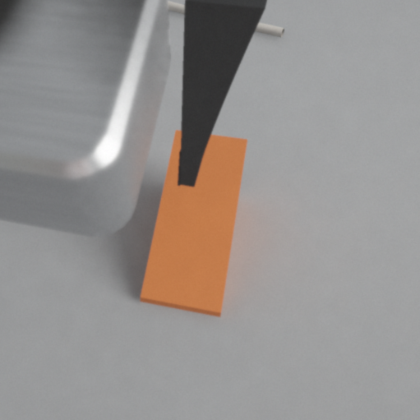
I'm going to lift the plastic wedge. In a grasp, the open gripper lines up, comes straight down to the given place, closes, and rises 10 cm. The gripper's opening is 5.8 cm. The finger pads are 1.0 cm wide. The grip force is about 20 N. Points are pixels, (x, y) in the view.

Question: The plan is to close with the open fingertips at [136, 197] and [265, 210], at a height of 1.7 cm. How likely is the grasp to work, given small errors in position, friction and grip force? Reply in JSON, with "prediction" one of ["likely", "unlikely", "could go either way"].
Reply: {"prediction": "likely"}
